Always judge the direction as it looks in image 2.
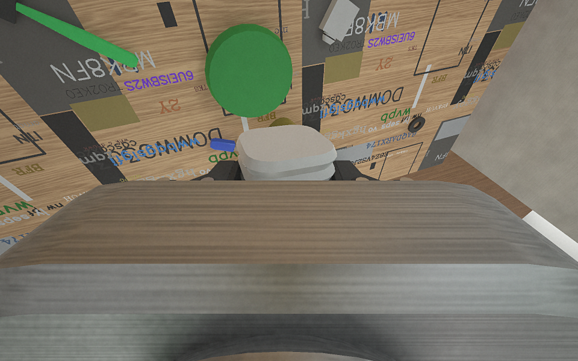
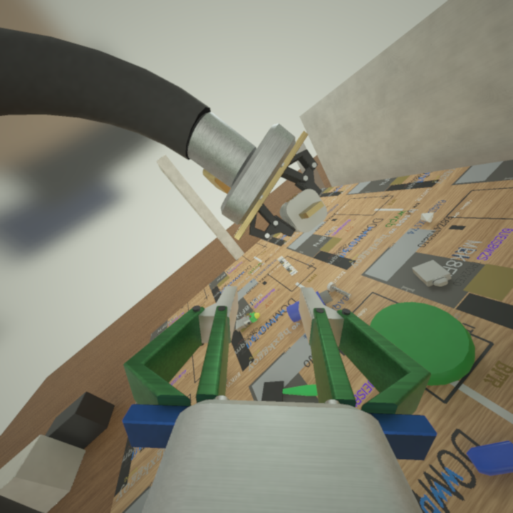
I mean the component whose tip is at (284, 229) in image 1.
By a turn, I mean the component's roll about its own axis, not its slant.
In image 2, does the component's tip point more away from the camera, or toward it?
toward
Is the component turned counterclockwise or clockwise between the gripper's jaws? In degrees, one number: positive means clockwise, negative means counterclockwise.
18.5
